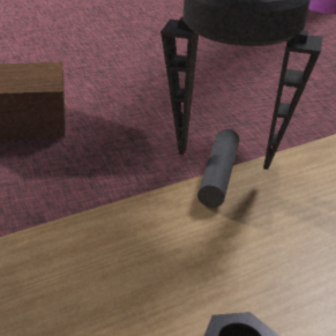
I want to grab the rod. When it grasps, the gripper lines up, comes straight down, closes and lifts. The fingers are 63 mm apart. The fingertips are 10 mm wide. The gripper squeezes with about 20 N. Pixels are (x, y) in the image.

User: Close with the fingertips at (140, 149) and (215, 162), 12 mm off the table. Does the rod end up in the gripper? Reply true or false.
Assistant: false
